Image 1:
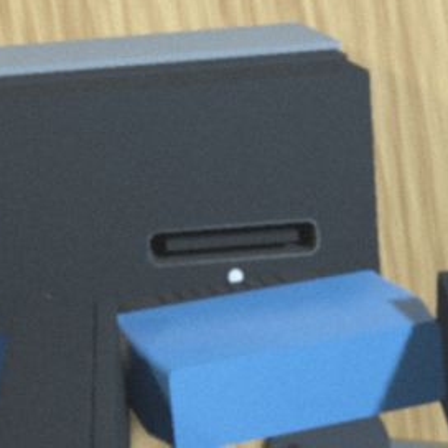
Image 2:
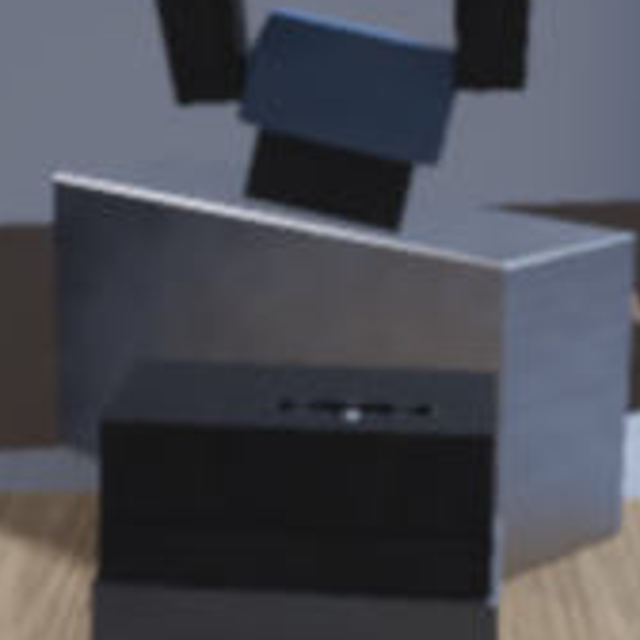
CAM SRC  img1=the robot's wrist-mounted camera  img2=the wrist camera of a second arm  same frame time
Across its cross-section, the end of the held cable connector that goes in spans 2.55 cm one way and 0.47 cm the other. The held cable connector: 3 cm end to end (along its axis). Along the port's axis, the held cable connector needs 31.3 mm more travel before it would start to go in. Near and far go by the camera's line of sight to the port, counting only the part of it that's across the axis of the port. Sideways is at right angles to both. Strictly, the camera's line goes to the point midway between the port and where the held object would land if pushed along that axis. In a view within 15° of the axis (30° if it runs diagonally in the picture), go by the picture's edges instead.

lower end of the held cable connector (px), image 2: (321, 213)
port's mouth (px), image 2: (354, 407)
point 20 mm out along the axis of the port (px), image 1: (251, 283)
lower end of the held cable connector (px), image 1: (216, 302)
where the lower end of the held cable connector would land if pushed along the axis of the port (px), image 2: (319, 403)

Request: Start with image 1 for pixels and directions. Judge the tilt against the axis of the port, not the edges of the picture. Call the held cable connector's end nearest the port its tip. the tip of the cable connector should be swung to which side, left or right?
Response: right

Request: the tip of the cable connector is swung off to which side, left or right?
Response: left
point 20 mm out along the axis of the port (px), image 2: (356, 287)
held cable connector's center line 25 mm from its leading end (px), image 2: (357, 59)
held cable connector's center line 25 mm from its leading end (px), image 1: (292, 369)
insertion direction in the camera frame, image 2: [0.00, 0.97, 0.25]

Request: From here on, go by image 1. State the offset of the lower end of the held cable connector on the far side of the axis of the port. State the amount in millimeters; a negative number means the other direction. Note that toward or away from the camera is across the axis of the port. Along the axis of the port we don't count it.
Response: -3.5
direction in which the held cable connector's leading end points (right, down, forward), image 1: [-0.21, -0.06, 0.98]

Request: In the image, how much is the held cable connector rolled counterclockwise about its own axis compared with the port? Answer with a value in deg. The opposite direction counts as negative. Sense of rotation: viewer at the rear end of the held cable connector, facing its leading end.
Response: +1
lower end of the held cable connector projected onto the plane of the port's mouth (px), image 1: (193, 234)
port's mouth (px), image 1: (233, 242)

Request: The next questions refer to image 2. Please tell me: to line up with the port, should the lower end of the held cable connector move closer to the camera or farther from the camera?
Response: closer

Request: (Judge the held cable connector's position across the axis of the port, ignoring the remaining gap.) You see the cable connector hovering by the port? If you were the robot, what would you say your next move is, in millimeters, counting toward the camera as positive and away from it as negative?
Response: +2.3 mm

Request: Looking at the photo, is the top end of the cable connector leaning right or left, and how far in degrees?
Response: Right, 12°

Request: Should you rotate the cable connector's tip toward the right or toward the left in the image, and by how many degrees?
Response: Toward the right, 12°
